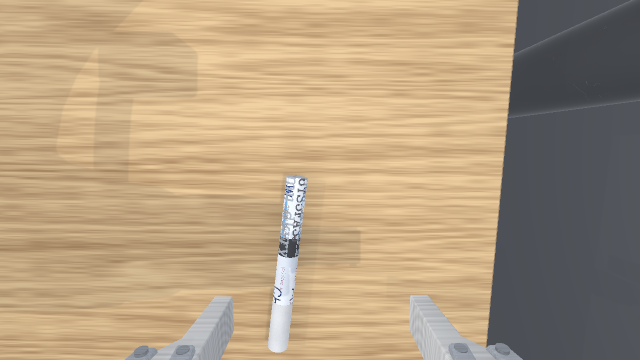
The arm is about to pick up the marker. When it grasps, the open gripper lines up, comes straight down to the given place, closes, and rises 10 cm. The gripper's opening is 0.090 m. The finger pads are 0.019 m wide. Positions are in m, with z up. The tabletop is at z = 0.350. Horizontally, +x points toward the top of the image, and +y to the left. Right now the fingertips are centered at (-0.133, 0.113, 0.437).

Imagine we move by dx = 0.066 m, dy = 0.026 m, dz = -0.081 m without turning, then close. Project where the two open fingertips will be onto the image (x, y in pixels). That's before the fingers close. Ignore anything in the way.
(228, 170) and (346, 169)

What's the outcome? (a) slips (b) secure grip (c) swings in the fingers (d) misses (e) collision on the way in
b

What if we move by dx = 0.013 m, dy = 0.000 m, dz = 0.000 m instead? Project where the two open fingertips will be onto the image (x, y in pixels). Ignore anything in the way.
(232, 290) and (410, 288)
